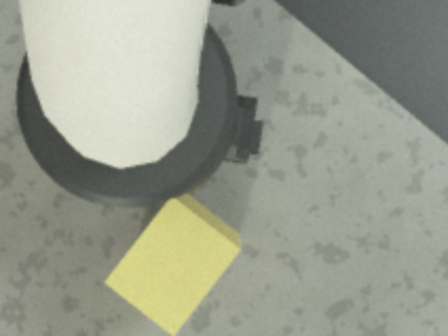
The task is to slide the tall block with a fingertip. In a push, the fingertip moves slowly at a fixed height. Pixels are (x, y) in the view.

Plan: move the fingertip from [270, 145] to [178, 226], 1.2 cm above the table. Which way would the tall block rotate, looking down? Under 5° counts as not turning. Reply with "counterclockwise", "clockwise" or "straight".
counterclockwise
